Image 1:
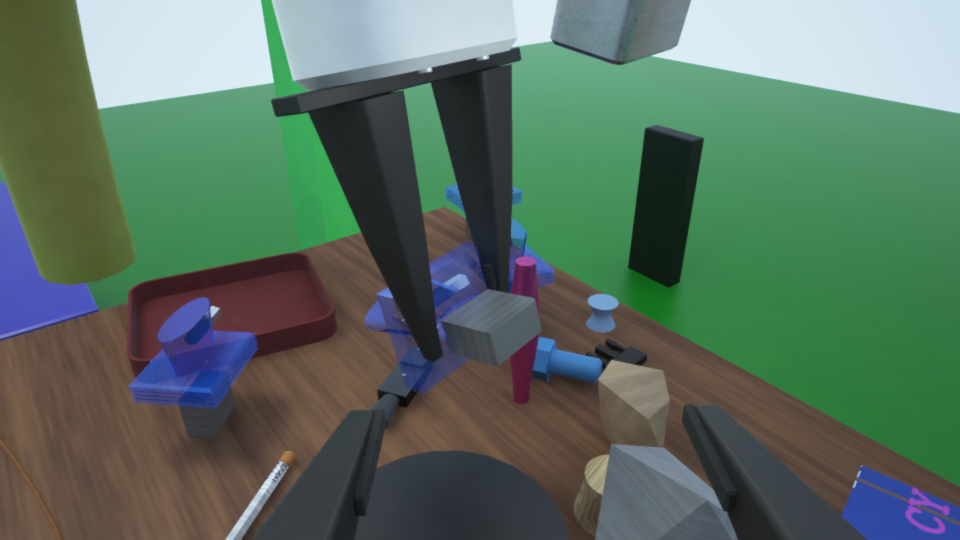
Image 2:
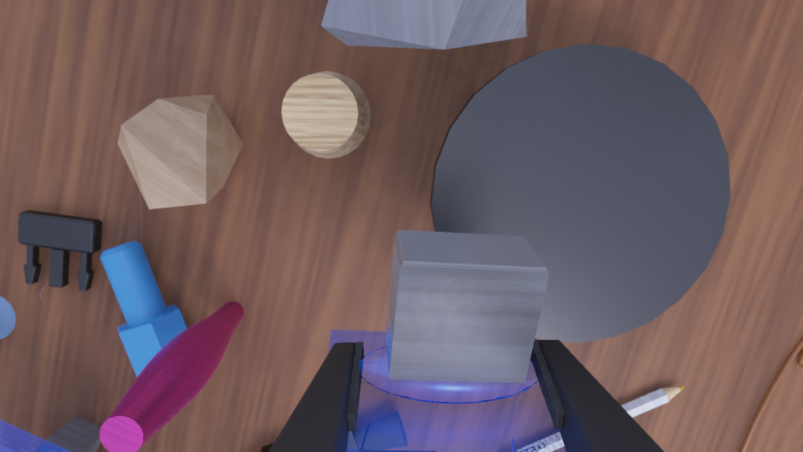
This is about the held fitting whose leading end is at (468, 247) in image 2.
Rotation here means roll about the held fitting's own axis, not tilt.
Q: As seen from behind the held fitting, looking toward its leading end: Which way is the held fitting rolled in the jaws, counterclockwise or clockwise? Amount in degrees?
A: Clockwise, 4°
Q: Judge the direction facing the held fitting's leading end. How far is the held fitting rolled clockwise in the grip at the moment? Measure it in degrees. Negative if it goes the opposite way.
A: -4
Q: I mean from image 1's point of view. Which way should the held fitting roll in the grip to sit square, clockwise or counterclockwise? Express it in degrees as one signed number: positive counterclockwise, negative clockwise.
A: -4
